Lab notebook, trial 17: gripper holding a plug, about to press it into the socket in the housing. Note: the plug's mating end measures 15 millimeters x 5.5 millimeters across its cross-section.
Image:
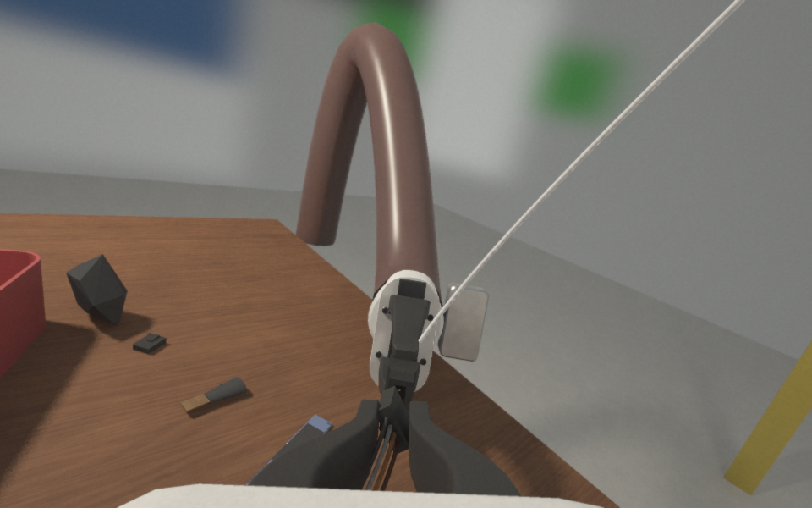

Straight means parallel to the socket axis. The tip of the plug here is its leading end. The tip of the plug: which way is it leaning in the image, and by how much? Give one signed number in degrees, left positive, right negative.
-2°
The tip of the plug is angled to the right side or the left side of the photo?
It is angled to the right side.
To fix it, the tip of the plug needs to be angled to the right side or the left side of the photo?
It needs to be angled to the left side.
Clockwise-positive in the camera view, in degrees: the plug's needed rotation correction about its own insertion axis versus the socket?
35°
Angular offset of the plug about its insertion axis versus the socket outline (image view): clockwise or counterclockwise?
counterclockwise
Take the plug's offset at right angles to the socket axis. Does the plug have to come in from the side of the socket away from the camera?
No
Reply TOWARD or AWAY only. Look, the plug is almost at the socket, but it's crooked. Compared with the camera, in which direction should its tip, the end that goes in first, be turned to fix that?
TOWARD
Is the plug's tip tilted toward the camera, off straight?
No.
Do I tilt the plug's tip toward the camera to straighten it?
Yes.
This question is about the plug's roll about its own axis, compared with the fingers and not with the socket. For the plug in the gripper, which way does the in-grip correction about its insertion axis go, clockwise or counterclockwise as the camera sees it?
clockwise
